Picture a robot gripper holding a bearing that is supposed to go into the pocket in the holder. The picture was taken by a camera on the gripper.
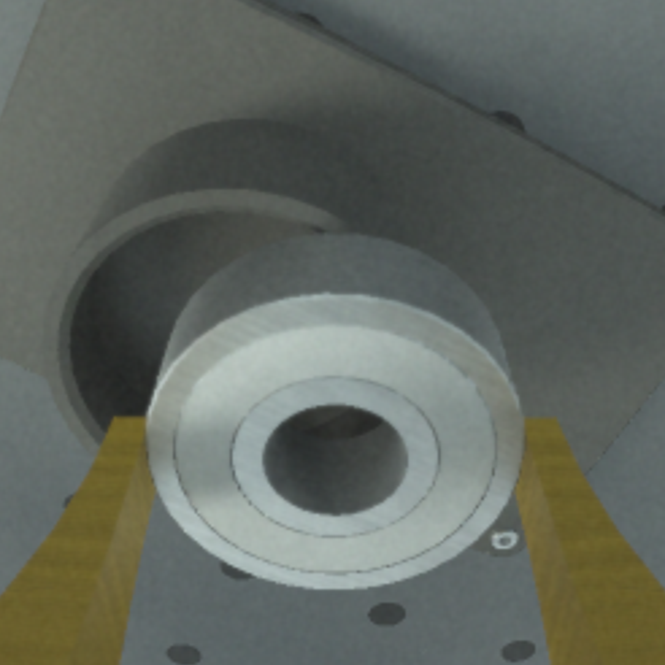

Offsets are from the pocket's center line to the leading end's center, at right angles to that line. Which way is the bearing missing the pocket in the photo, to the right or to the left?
It's missing it to the right.
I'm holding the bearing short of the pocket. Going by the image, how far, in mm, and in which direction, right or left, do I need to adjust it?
11.4 mm, left
